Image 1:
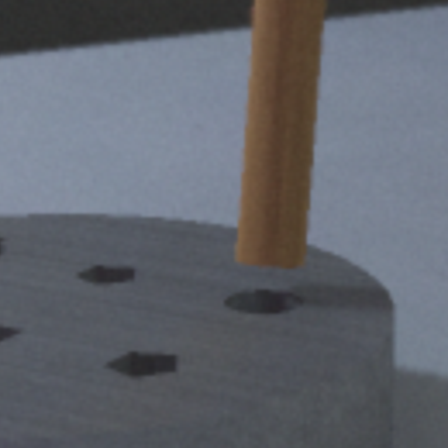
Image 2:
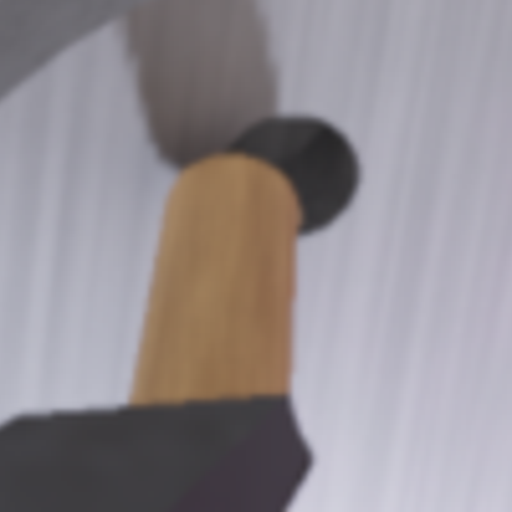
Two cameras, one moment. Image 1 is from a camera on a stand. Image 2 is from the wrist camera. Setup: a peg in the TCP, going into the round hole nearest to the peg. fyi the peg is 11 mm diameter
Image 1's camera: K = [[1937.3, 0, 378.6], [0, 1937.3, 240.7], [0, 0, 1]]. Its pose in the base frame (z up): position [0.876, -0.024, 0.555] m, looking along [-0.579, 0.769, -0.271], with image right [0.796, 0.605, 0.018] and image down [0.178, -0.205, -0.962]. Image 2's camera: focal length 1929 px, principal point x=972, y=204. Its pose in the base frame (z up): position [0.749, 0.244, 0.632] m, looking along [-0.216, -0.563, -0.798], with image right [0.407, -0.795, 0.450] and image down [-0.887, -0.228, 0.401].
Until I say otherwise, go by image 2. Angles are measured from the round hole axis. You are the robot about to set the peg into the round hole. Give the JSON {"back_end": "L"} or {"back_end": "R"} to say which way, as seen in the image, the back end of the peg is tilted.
{"back_end": "L"}
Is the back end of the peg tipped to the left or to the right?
left
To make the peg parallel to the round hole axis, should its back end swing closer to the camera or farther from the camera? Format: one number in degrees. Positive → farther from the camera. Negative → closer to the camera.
4
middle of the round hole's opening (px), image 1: x=263, y=301
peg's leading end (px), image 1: x=270, y=262
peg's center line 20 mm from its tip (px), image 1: x=279, y=136
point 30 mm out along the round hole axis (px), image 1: x=263, y=113
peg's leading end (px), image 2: x=232, y=213
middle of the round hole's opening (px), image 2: x=290, y=177
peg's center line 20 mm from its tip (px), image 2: x=220, y=317
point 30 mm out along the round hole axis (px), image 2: x=354, y=327
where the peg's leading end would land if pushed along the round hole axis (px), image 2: x=224, y=192
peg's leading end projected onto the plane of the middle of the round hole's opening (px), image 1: x=270, y=291
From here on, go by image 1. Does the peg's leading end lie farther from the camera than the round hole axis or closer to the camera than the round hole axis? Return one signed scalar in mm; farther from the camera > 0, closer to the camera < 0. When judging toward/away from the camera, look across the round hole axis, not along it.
5.6
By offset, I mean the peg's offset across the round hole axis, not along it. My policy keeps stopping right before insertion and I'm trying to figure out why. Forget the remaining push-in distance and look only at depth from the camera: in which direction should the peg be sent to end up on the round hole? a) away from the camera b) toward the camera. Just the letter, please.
b
